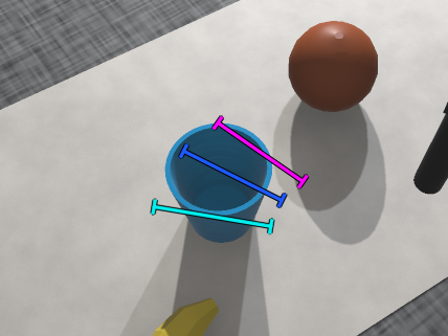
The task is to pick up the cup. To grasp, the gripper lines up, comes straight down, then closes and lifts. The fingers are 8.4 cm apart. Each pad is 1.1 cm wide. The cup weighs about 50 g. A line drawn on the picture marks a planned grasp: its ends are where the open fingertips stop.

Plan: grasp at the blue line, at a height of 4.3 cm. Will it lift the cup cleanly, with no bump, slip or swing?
Yes.
